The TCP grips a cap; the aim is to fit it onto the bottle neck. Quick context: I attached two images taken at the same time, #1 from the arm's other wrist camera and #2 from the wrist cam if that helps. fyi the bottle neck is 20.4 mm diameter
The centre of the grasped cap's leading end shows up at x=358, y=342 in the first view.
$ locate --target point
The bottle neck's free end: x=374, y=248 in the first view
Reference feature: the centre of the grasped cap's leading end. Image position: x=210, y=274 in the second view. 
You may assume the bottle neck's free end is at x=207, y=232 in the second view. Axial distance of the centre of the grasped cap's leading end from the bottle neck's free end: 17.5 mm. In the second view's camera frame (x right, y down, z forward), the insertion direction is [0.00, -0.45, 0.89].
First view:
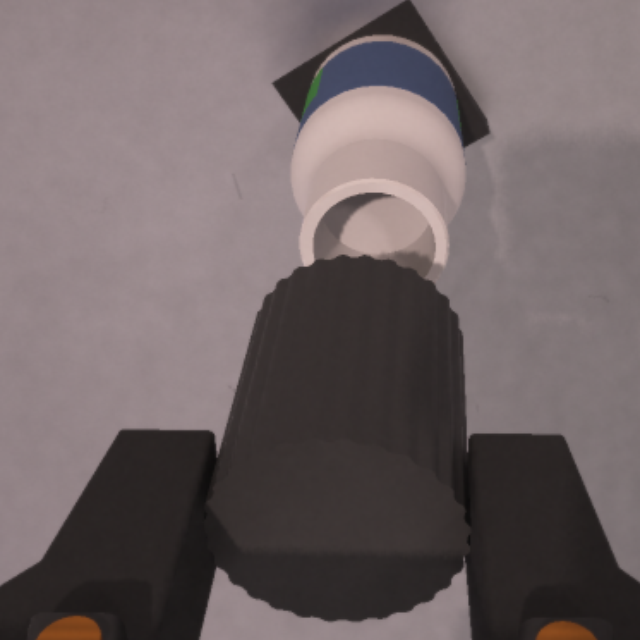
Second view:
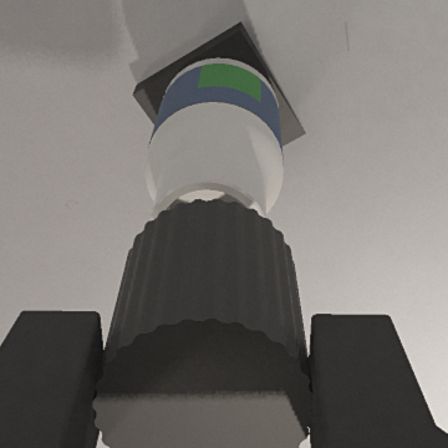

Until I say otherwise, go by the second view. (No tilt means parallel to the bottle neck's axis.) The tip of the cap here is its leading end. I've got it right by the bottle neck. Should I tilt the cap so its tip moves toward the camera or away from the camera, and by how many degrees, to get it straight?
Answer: Tip toward the camera, 3°
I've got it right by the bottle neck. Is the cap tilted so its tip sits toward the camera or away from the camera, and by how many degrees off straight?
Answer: Tip away from the camera, 3°
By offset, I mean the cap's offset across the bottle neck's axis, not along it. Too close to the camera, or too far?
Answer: Too close.
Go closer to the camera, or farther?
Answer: Farther.
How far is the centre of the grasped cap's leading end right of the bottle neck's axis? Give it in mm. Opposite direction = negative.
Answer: 1
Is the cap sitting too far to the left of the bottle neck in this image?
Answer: No
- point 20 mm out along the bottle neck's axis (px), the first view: x=369, y=331
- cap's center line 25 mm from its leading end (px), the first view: x=340, y=499
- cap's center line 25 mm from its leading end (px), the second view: x=205, y=384
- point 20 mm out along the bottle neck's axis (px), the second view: x=200, y=302
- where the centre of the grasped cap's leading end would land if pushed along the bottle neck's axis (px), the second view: x=215, y=215
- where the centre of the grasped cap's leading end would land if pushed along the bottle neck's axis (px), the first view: x=363, y=269
